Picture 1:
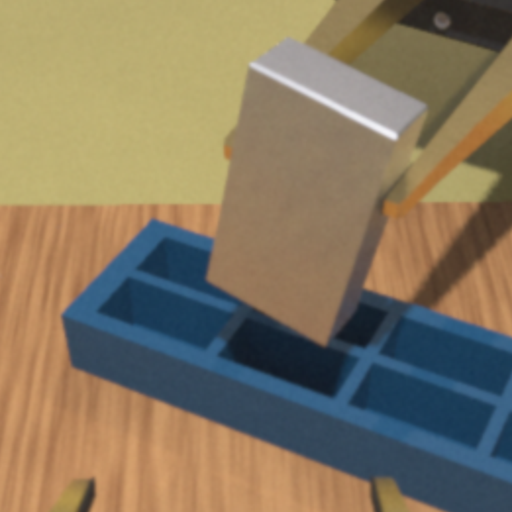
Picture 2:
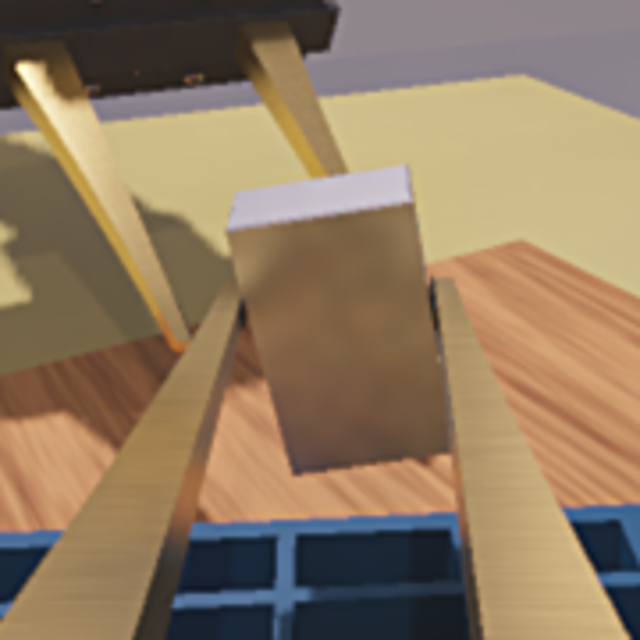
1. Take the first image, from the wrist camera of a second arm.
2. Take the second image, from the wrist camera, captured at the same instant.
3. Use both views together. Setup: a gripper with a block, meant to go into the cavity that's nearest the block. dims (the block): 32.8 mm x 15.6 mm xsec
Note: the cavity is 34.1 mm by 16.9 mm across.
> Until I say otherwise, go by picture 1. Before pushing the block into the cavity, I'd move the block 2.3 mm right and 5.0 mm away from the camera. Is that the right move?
No. Tilt the block's upper end 11° left, pivoting on its leading end. Turn it 4° counterclockwise, as seen from its upper end. Then make that move, and push it straight in.
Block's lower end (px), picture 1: (280, 297)
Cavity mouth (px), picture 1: (288, 357)
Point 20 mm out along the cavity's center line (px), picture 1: (290, 299)
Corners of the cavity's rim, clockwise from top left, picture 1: (245, 317), (360, 357), (334, 399), (216, 356)
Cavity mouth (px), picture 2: (375, 556)
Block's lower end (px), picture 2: (373, 441)
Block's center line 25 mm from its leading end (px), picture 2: (351, 340)
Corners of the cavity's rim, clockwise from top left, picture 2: (294, 534), (451, 527), (461, 580), (293, 589)
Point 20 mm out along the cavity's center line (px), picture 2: (375, 477)
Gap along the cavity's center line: 24.8 mm
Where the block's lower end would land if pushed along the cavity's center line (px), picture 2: (374, 539)
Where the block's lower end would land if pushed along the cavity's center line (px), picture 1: (279, 370)
